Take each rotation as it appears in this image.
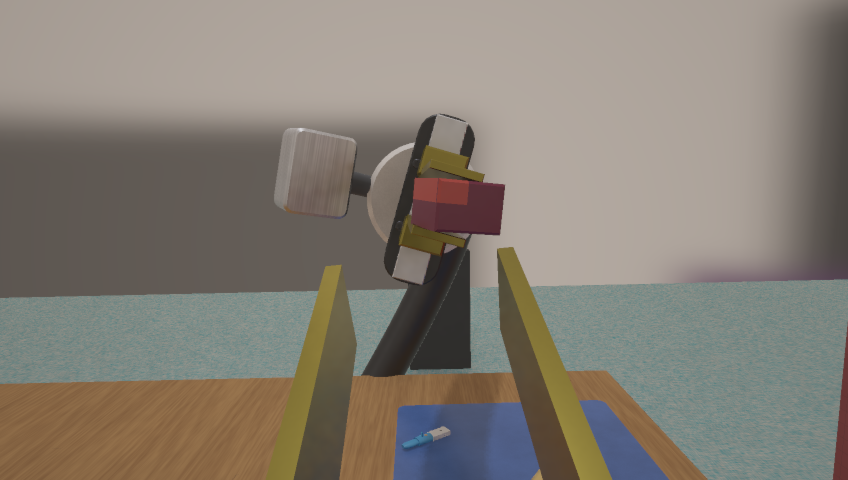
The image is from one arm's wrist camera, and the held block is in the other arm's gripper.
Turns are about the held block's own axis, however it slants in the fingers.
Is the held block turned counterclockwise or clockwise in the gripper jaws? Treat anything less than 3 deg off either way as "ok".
counterclockwise

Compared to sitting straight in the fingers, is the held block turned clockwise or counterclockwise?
counterclockwise
